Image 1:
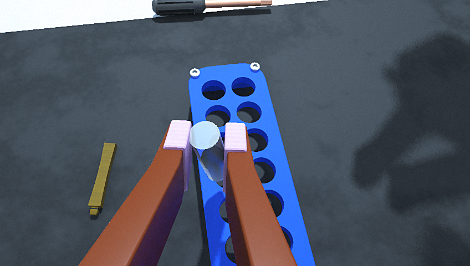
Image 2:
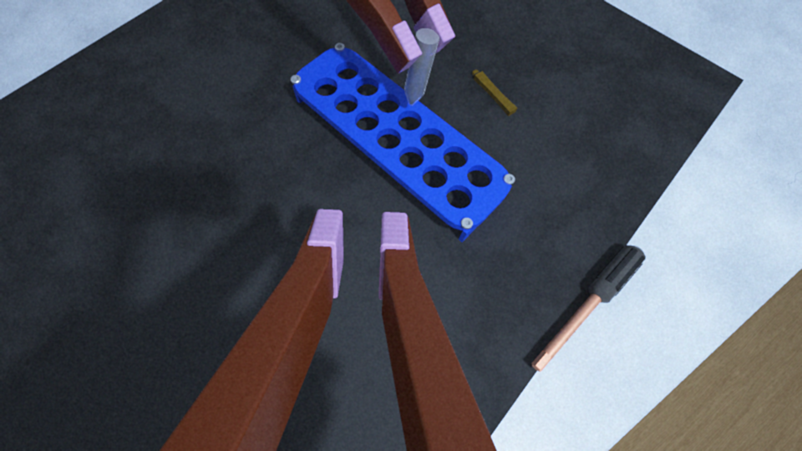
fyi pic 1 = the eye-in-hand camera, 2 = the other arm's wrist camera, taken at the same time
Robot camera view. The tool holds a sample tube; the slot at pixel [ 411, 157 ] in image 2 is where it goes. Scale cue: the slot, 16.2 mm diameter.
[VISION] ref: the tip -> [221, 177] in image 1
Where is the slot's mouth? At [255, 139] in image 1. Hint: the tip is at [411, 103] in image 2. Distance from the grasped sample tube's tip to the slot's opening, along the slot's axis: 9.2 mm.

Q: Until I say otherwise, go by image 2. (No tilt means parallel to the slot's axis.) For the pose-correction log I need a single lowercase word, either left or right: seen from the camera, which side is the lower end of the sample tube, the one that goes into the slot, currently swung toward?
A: left
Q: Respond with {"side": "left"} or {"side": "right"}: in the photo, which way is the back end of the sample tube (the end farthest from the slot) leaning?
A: {"side": "right"}
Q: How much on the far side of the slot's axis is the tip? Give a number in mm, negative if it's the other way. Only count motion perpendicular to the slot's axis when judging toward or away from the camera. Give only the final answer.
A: 34.2
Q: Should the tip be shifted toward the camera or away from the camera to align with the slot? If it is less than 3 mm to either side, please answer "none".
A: toward
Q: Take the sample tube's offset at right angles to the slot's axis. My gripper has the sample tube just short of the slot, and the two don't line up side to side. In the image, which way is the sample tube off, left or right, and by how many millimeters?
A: Left, 3.9 mm
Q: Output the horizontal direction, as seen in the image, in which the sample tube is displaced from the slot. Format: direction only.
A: left
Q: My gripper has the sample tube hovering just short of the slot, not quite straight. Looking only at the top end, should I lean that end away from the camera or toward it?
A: Toward the camera.
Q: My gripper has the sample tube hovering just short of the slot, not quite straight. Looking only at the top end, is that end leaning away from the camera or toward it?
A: Away from the camera.
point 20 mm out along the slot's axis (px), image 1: [259, 123]
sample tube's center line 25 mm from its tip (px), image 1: [213, 159]
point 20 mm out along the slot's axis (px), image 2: [413, 139]
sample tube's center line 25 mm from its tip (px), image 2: [418, 73]
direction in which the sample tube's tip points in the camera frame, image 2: [-0.14, 0.45, 0.88]
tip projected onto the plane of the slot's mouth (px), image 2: [410, 112]
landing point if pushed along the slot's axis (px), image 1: [221, 182]
